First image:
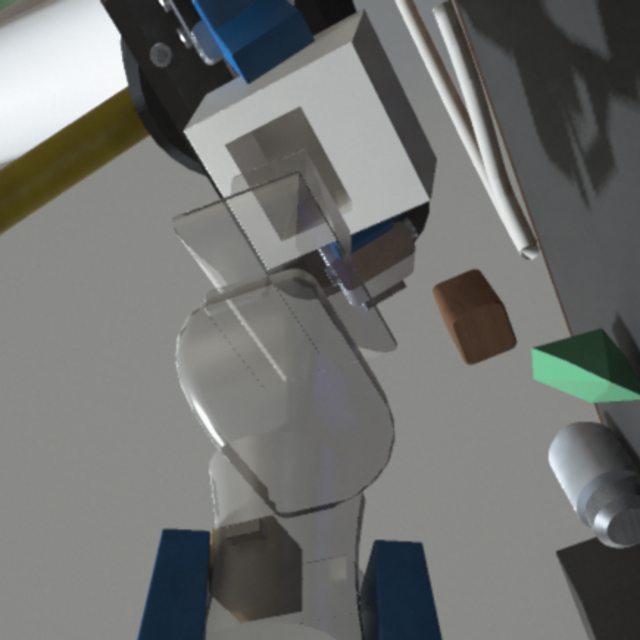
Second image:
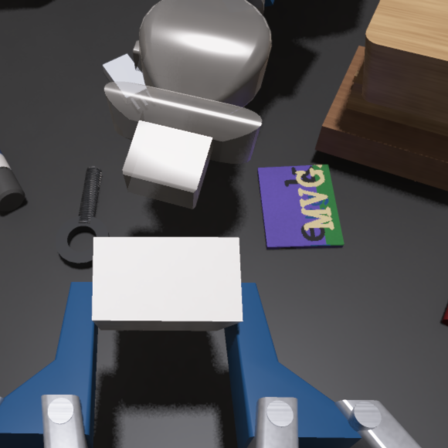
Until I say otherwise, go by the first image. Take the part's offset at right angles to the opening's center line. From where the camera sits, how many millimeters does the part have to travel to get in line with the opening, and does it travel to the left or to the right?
1.7 mm, to the left
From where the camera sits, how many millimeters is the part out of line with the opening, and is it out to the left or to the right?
1.7 mm, to the right
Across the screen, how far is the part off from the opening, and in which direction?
1.7 mm to the right
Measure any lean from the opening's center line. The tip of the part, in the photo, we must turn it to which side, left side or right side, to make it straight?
right
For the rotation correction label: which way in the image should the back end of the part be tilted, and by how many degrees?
Left, 13°
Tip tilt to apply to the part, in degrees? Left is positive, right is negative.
-13°
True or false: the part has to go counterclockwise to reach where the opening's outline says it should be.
True.
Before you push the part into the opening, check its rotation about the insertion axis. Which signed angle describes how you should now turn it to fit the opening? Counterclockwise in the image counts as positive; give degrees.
+6°
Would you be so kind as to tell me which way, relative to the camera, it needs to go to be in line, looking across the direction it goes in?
Away from the camera
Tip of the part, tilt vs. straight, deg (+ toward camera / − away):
11°
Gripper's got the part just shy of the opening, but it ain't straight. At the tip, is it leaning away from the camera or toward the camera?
Toward
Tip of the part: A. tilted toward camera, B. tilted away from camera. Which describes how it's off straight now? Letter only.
A
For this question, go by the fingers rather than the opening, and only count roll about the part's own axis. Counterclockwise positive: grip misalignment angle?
+29°
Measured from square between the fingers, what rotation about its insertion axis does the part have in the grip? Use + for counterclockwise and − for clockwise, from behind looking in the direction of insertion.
29°
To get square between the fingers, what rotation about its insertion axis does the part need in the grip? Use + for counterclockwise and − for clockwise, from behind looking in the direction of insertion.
-29°
